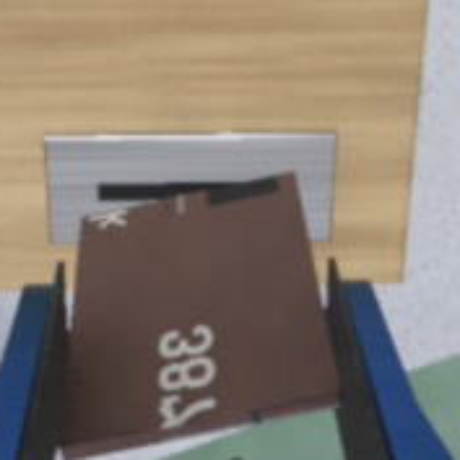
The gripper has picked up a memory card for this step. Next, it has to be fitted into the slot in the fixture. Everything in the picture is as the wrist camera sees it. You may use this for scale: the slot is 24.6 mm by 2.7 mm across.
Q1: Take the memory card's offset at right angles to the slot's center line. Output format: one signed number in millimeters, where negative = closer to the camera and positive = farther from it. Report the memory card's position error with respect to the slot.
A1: -10.2

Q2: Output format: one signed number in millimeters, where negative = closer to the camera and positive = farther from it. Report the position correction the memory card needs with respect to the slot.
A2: 10.2

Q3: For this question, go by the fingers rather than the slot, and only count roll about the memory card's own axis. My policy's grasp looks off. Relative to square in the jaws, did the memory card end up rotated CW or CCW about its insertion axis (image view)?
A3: CCW

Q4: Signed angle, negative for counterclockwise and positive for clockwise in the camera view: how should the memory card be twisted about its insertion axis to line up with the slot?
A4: 13.6°

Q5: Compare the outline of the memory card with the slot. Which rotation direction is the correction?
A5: Clockwise

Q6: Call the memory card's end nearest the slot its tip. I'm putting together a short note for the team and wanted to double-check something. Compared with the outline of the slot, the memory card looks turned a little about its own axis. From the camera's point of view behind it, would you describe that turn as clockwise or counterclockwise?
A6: Counterclockwise

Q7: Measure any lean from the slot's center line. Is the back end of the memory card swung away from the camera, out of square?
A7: Yes

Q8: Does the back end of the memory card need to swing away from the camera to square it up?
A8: No

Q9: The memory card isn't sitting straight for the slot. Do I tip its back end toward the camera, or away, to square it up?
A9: Toward
